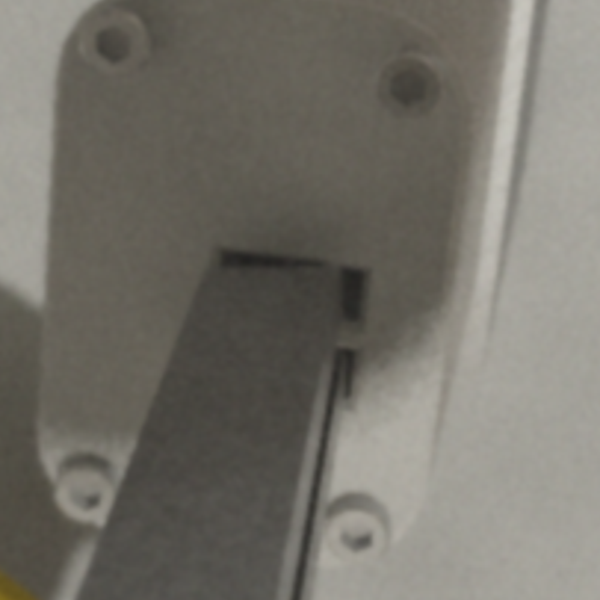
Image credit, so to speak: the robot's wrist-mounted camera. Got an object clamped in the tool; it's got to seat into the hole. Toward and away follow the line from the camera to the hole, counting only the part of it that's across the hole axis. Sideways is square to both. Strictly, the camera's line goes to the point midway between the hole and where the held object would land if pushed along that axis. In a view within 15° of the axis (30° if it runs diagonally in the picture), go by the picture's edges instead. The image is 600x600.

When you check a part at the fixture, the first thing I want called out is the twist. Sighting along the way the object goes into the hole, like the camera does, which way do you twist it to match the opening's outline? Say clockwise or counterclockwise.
clockwise
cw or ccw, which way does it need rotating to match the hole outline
cw
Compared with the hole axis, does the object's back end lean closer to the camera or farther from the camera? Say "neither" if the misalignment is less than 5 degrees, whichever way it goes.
neither
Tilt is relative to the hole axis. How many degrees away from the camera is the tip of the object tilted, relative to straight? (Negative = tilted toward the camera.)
3.3°
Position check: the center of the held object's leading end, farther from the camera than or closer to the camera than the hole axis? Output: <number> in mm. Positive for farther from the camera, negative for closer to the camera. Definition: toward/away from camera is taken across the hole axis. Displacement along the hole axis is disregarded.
-0.6
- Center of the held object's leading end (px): (276, 329)
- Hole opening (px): (284, 328)
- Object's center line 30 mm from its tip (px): (226, 517)
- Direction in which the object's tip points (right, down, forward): [-0.04, -0.27, 0.96]
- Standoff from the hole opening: 1.8 mm
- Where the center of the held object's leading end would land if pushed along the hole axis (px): (280, 320)
